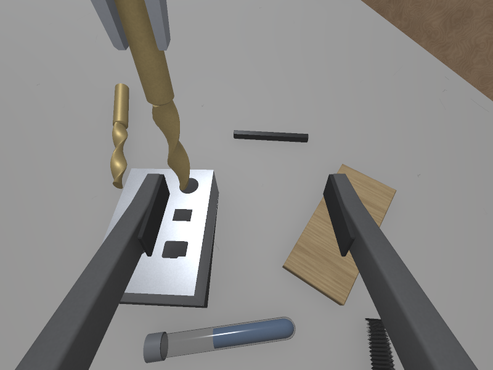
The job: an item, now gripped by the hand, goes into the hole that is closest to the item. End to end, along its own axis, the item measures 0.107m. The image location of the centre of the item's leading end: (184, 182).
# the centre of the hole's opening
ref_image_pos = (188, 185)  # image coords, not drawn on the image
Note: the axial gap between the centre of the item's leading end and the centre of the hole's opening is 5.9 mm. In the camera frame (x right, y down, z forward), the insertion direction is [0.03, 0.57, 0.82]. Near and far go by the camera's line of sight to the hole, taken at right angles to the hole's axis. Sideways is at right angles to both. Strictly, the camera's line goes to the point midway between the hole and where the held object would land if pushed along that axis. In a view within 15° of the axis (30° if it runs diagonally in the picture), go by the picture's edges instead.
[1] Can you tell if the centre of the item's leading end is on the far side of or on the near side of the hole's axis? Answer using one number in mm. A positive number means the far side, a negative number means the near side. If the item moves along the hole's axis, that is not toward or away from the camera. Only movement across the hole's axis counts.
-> -1.1

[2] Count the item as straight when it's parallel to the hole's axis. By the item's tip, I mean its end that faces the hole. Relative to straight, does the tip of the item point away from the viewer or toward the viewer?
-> toward

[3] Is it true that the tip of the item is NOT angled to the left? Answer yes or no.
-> no
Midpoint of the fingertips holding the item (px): (144, 47)
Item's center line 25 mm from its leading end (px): (176, 153)
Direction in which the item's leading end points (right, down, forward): [-0.01, 0.64, 0.77]
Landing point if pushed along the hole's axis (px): (186, 188)
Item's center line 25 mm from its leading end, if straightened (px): (173, 156)
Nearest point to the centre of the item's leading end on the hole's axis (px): (186, 180)
